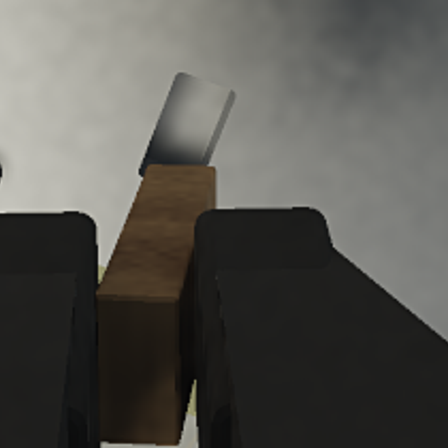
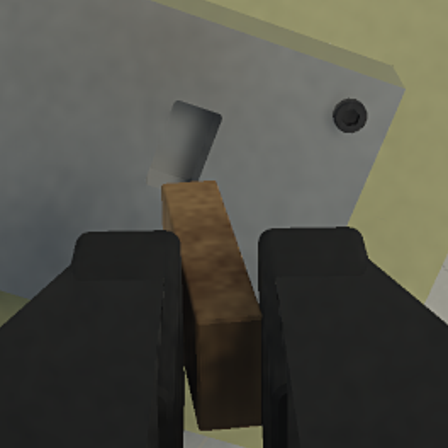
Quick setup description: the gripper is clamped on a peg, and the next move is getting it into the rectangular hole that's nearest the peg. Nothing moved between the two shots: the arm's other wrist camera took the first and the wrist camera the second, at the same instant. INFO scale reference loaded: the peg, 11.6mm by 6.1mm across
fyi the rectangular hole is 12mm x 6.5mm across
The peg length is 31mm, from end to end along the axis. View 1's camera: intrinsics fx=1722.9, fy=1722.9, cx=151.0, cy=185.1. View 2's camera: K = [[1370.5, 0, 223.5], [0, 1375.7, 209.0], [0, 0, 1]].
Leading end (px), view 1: [182, 227]
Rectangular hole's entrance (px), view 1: [186, 134]
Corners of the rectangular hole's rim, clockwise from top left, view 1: [177, 70], [237, 92], [195, 196], [136, 175]
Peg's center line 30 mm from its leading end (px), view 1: [138, 367]
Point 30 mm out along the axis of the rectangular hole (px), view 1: [181, 246]
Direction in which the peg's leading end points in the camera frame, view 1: [0.12, -0.31, 0.94]
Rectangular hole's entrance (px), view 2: [183, 149]
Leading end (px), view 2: [189, 229]
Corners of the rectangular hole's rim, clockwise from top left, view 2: [175, 99], [223, 115], [191, 199], [143, 183]
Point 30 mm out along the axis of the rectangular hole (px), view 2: [191, 245]
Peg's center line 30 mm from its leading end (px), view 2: [229, 370]
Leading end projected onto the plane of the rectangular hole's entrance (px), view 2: [183, 149]
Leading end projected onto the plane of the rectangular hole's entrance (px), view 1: [186, 134]

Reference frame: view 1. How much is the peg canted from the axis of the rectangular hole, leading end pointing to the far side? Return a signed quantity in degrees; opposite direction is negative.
2

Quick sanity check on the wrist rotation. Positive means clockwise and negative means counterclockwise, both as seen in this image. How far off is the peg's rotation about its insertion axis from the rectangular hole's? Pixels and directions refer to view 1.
-21°

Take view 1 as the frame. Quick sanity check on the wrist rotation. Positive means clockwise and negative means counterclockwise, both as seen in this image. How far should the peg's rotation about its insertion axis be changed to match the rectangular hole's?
21°
